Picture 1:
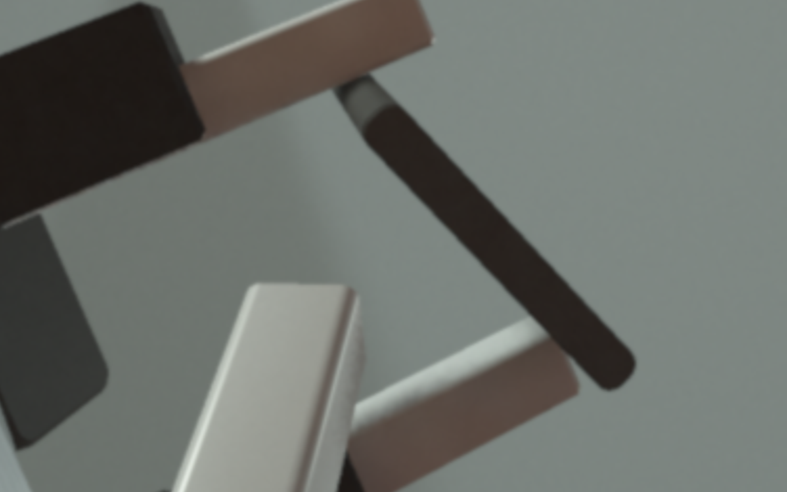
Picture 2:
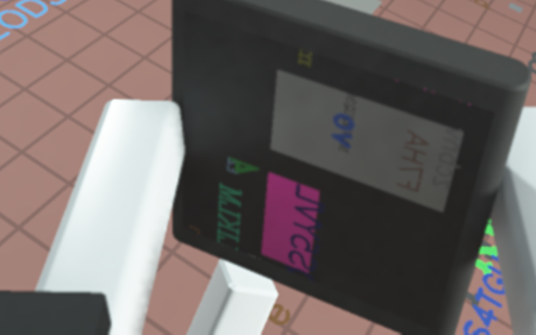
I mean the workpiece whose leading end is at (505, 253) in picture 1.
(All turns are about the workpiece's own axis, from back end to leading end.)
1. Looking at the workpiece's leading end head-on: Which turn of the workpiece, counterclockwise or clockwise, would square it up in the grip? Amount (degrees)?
clockwise, 20°

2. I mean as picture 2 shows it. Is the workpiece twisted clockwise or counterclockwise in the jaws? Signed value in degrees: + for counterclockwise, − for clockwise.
-20

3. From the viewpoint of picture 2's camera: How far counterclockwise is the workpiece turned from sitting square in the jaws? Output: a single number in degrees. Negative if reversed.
-20

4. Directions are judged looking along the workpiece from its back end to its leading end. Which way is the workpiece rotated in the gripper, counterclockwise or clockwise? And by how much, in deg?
clockwise, 20°

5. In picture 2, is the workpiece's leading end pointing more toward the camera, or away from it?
away
